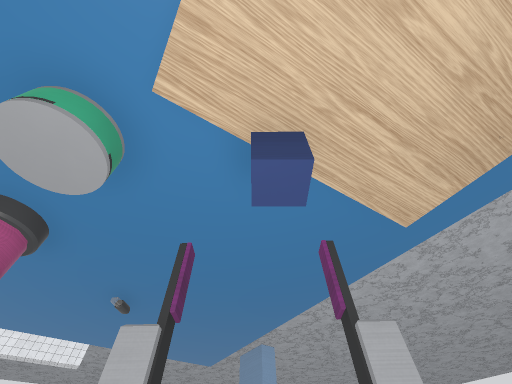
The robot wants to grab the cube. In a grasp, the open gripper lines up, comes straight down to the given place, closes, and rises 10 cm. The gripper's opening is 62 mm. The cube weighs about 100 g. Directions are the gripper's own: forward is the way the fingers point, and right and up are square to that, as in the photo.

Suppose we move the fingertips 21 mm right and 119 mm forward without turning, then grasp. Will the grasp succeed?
Yes

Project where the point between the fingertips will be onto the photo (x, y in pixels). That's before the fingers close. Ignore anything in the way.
[278, 136]

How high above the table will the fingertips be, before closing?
12 mm
